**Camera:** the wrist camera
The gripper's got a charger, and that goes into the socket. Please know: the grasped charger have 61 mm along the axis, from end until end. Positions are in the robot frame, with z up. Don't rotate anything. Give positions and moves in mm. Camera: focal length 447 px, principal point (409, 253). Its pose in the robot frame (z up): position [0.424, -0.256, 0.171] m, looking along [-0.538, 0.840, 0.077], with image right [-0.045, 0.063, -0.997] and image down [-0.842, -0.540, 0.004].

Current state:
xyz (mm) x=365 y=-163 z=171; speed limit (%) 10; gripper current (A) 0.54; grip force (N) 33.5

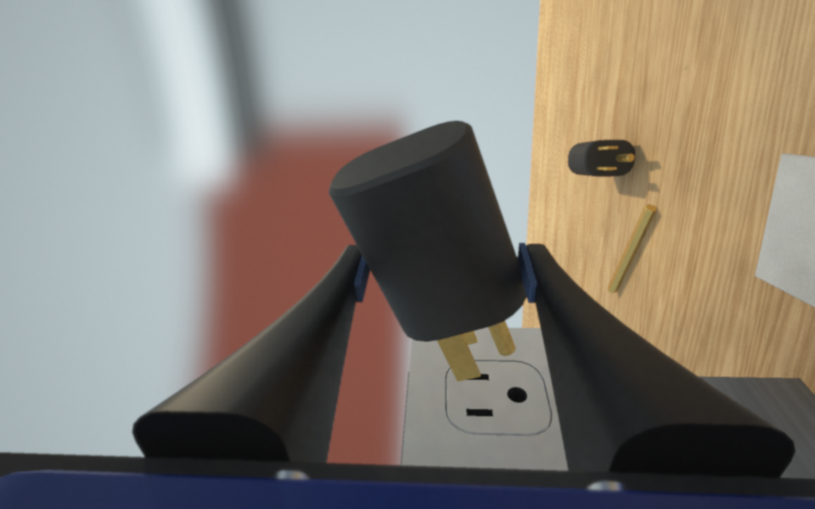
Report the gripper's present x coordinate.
365 mm

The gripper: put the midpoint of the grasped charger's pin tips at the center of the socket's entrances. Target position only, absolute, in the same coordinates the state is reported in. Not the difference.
x=351 y=-164 z=168
